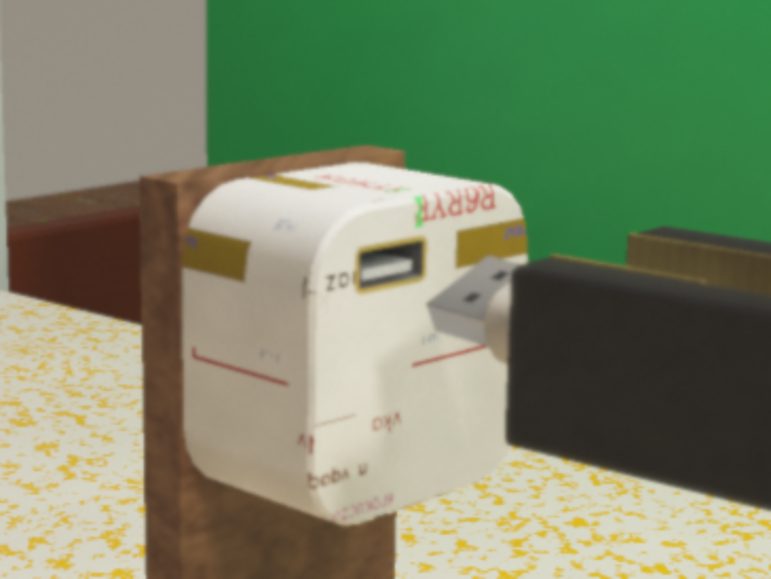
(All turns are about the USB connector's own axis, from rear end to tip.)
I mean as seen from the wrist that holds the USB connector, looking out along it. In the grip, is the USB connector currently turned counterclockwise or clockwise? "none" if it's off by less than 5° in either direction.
Counterclockwise

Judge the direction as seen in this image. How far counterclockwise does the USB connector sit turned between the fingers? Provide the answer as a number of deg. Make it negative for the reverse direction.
+25

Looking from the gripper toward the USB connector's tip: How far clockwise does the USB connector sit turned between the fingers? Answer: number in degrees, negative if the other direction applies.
-25

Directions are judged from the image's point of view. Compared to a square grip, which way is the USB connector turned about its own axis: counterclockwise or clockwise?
Counterclockwise
